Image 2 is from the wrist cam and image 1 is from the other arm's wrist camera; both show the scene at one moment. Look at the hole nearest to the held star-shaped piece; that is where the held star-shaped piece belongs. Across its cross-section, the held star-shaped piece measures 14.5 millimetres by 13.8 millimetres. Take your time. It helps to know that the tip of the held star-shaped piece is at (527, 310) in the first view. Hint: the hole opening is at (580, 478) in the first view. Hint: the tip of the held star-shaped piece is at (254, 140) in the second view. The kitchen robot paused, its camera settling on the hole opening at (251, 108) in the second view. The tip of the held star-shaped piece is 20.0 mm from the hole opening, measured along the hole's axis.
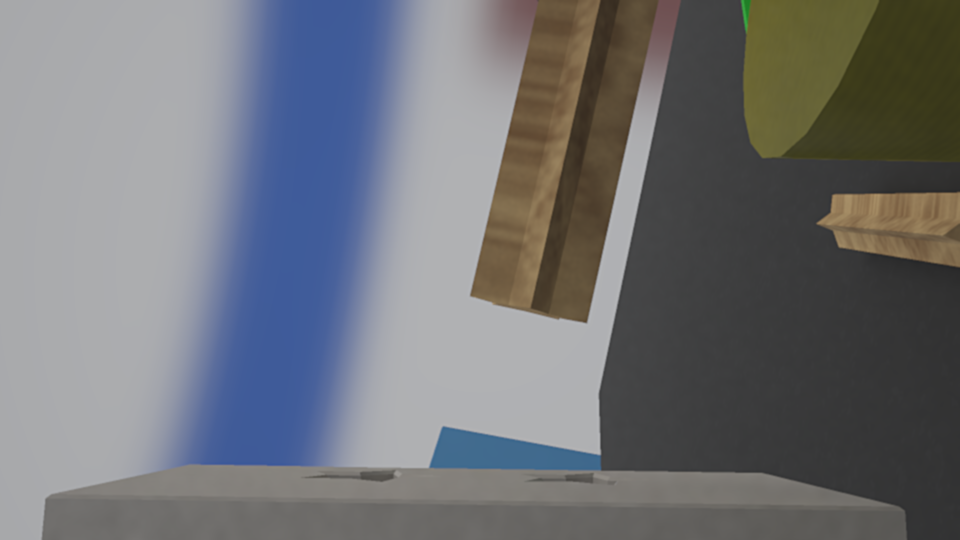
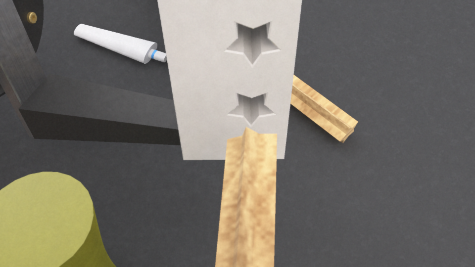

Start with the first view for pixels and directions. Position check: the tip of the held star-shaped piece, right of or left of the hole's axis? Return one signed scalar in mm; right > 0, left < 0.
-6.5
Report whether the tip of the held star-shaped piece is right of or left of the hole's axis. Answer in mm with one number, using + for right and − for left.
-6.5
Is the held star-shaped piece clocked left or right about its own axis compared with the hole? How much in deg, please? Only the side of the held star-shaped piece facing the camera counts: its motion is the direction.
left, 18°
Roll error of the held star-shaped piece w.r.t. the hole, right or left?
left
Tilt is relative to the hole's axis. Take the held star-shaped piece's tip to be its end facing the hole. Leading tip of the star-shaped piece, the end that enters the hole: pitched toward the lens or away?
Away
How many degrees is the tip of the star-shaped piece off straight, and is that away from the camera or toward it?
3°, away from the camera
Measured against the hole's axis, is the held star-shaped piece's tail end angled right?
yes
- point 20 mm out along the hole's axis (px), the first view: (580, 311)
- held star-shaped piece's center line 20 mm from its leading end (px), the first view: (562, 154)
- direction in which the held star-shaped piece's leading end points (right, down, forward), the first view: [-0.23, 0.97, -0.08]
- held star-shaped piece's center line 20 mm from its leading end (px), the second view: (250, 207)
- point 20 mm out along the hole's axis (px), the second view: (253, 155)
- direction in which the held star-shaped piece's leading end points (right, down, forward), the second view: [0.07, -0.85, 0.52]
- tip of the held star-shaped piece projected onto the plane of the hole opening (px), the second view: (252, 93)
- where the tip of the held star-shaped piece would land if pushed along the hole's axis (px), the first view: (526, 477)
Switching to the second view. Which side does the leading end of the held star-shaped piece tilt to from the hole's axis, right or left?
right
